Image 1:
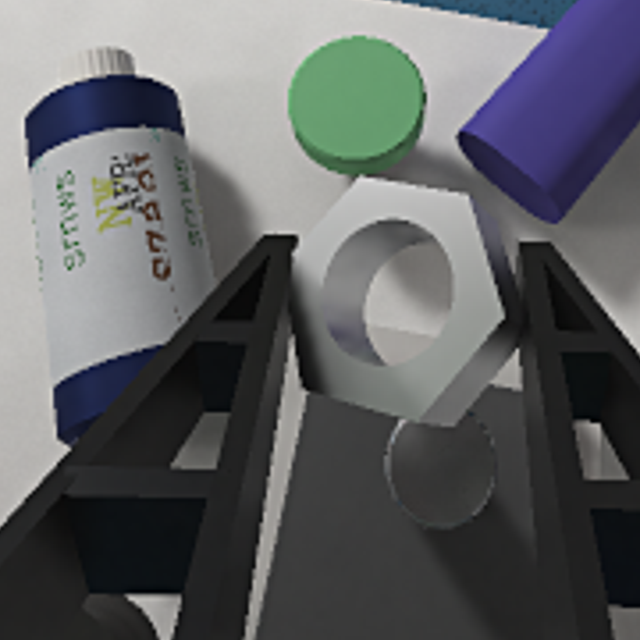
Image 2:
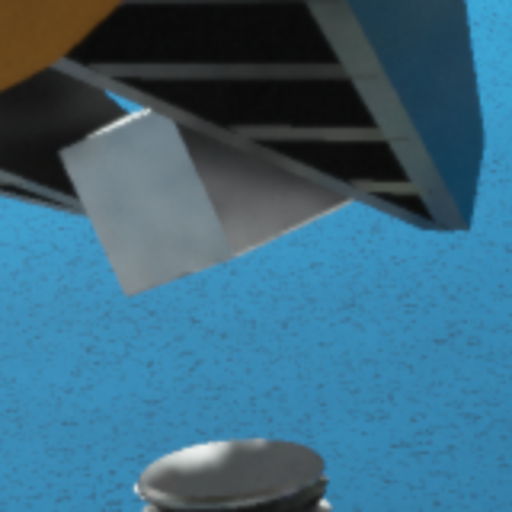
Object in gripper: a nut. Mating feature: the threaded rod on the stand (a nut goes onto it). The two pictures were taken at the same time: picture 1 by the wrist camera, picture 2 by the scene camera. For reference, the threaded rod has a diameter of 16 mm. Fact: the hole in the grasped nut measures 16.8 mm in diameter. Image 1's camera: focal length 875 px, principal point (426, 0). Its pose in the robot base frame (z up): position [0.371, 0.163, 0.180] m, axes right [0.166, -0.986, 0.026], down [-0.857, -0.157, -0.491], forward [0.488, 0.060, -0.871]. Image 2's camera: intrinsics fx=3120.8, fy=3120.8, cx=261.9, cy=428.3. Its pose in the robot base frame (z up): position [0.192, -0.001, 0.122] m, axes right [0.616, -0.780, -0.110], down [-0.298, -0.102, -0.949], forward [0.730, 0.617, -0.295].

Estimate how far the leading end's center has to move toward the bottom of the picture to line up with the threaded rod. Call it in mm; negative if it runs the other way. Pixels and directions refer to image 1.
17.7

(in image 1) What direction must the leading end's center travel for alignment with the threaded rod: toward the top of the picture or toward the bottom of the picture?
Down
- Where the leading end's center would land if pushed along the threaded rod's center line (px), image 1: (421, 327)
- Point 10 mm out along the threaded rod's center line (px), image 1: (444, 460)
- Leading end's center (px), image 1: (423, 307)
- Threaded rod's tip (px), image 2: (230, 467)
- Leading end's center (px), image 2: (280, 224)
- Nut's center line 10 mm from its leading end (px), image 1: (397, 294)
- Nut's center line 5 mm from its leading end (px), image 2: (256, 171)

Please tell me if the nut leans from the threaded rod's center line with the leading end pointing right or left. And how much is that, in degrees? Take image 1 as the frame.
Right, 20°
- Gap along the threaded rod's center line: 15.7 mm
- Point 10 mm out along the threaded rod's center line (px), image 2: (216, 350)
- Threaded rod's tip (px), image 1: (441, 462)
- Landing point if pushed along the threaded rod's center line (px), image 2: (300, 400)
